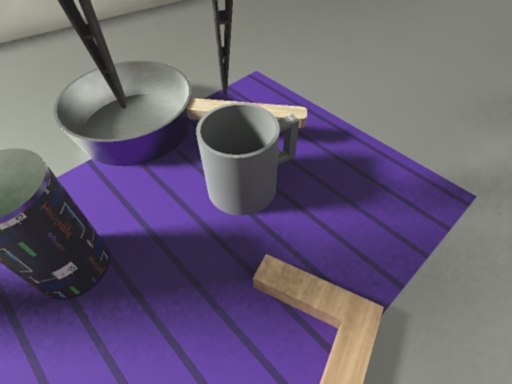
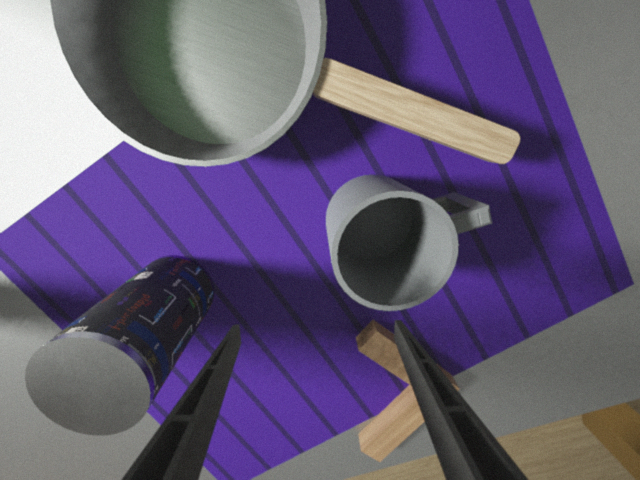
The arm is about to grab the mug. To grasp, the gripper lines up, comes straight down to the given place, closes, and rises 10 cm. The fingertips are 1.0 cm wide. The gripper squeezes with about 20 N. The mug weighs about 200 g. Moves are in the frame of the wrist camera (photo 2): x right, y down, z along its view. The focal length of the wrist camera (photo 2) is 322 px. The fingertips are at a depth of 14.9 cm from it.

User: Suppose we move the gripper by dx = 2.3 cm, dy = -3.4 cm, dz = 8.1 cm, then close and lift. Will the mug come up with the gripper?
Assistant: Yes.

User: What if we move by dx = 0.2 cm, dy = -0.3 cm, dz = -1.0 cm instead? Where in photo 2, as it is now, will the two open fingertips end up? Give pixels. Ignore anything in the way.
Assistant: (238, 334) and (403, 329)

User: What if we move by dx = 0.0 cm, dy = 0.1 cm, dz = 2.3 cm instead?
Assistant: (251, 323) and (384, 320)

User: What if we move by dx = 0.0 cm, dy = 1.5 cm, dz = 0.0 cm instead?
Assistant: (240, 366) and (394, 362)

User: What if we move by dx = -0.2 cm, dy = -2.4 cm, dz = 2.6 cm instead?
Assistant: (248, 276) and (379, 272)
